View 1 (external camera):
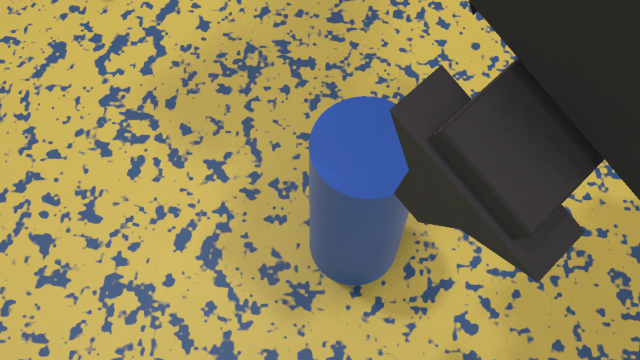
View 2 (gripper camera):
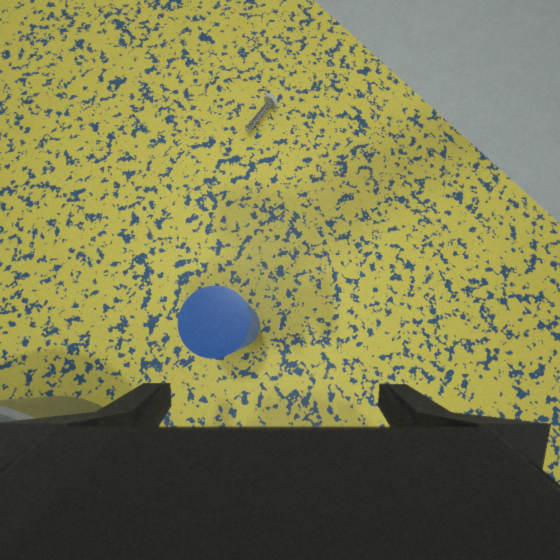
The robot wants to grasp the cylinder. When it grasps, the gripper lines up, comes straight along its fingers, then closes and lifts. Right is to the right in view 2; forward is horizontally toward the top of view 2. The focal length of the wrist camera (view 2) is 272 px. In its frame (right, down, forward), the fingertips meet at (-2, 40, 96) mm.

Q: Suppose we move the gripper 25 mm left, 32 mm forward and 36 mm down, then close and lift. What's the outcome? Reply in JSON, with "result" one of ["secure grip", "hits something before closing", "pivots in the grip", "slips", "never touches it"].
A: {"result": "secure grip"}

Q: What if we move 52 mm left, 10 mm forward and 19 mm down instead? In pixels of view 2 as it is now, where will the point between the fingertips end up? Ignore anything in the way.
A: (153, 359)

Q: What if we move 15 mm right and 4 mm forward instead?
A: (316, 382)

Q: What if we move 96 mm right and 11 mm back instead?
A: (549, 428)

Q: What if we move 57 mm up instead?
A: (274, 479)
